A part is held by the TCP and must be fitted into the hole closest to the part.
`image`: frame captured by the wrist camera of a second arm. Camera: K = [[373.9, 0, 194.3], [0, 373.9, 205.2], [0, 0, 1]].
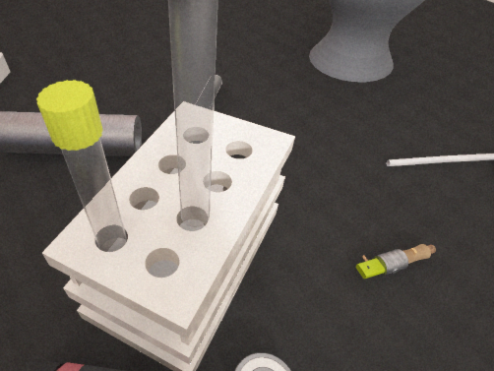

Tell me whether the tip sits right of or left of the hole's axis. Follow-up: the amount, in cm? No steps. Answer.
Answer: right, 0.1 cm
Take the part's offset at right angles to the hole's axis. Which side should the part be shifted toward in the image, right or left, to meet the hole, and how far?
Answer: Left, 1 mm
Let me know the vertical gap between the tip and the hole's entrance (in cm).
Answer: 0.2 cm
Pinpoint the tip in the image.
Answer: (195, 216)
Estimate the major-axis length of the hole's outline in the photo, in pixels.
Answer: 31 px
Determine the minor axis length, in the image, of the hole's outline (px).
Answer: 25 px
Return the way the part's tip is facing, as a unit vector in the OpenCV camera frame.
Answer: [0.01, 0.63, 0.78]
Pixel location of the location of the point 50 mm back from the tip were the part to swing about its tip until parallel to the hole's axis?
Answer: (192, 93)
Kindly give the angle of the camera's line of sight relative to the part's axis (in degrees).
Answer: 38°
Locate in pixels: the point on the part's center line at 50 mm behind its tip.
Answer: (194, 94)
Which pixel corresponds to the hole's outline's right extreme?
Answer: (208, 218)
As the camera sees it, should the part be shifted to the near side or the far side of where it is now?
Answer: the far side
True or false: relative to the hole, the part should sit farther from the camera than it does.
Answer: True
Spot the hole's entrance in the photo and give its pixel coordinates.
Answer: (192, 218)
